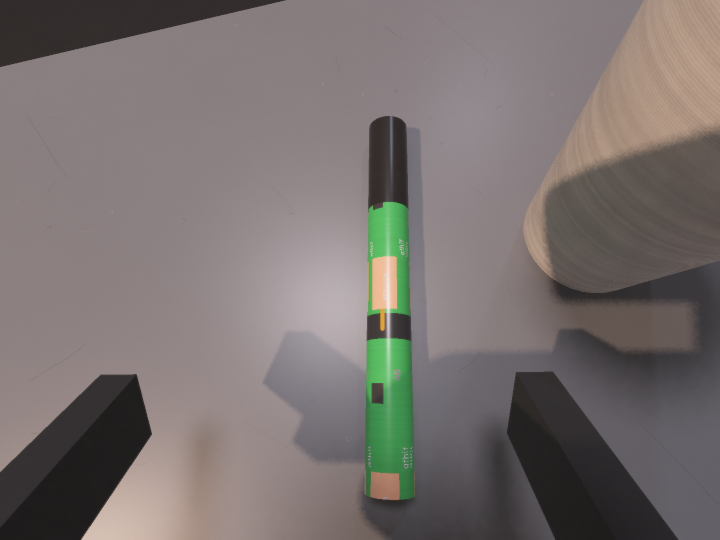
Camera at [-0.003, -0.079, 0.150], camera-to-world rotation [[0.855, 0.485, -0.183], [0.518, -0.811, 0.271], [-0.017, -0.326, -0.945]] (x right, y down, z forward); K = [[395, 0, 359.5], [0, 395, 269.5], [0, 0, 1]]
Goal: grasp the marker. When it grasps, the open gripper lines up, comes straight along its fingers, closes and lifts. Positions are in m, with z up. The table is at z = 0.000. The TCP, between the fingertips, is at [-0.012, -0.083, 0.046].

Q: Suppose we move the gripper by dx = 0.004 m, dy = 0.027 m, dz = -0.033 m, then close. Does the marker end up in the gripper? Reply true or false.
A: true
